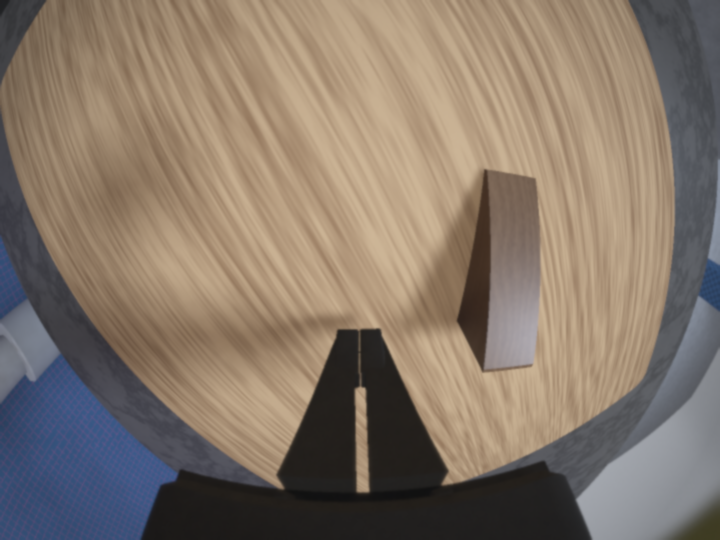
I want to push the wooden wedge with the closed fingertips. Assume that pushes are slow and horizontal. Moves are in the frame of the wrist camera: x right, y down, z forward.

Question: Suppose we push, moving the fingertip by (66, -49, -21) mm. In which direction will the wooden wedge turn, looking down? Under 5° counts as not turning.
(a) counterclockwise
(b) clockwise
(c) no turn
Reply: b

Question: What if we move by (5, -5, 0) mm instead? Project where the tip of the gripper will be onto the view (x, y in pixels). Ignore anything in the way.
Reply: (369, 325)

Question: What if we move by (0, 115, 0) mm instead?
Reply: (359, 515)

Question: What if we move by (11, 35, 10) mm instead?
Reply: (381, 397)

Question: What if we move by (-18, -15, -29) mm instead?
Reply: (306, 311)
